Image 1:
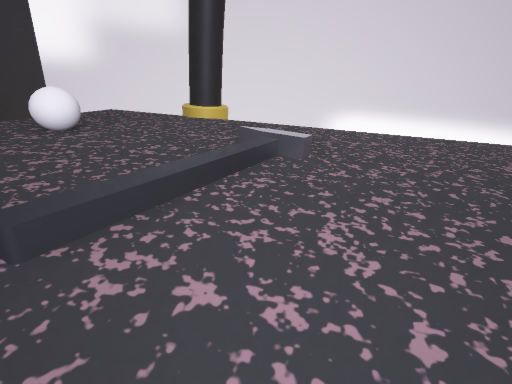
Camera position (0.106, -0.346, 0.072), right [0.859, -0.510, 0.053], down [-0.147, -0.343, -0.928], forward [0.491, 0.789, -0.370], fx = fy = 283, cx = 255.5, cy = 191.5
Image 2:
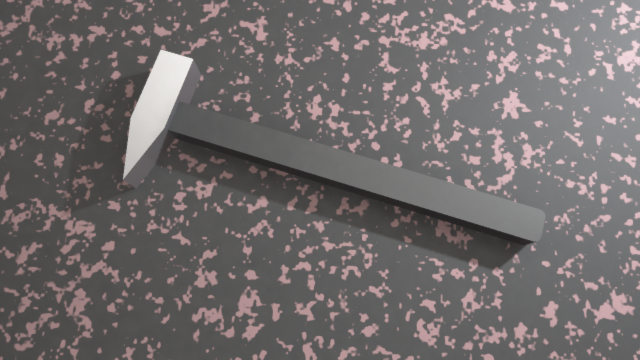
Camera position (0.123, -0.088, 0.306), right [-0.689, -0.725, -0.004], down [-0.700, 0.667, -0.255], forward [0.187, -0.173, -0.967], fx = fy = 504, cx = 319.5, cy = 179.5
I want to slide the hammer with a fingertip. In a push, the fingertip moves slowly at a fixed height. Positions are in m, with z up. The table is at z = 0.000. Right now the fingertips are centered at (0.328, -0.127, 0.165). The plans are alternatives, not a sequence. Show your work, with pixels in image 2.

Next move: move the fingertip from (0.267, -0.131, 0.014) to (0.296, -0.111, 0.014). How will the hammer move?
Center of mass: (189, 119)
Path: (213, 91) to (159, 82)
Looking along the push, its line passes 0.019 m right of the center of mass.
Pushing on the right turns it counterclockwise.
Answer: It slides, and turns counterclockwise by about 25° (seen from above).

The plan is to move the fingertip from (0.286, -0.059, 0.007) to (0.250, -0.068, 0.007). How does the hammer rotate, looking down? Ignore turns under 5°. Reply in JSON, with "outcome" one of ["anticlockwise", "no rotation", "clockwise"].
Center of mass: (189, 119)
Path: (107, 150) to (155, 180)
Looking along the push, its line passes 0.043 m right of the center of mass.
Pushing on the right turns it counterclockwise.
Answer: {"outcome": "anticlockwise"}

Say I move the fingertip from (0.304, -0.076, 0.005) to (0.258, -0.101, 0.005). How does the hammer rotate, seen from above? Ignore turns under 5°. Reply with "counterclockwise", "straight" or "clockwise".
Center of mass: (189, 119)
Path: (114, 114) to (190, 137)
Looking along the push, its line passes 0.010 m right of the center of mass.
Pushing on the right turns it counterclockwise.
Answer: counterclockwise

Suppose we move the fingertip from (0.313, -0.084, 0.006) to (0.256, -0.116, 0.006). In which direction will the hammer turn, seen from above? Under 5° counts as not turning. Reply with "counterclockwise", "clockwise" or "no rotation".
Center of mass: (189, 119)
Path: (114, 95) to (209, 124)
Looking along the push, its line passes 0.002 m left of the center of mass.
That leaves almost no lever to turn it.
Answer: no rotation

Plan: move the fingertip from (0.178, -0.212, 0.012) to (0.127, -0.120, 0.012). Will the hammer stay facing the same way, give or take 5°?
Center of mass: (189, 119)
Path: (405, 106) to (357, 269)
Looking along the push, its line passes 0.127 m left of the center of mass.
Pushing on the left turns it clockwise.
Answer: No

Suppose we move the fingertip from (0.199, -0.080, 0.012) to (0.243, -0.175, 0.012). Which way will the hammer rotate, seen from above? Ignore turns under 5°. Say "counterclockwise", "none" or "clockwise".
Center of mass: (189, 119)
Path: (223, 225) to (291, 74)
Looking along the push, its line passes 0.048 m right of the center of mass.
Pushing on the right turns it counterclockwise.
Answer: counterclockwise
